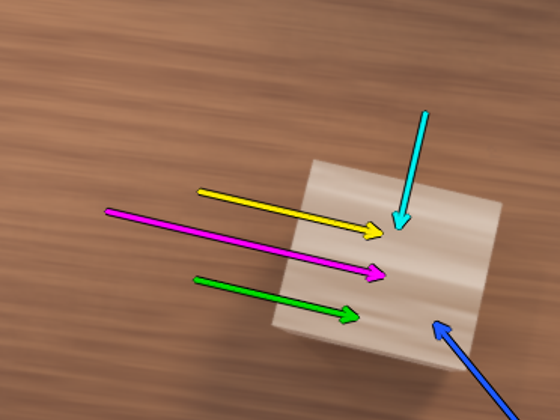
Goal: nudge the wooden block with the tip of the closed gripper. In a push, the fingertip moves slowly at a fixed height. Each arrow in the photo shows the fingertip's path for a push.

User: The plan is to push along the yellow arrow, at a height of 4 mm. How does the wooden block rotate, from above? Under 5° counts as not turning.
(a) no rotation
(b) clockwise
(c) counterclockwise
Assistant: b
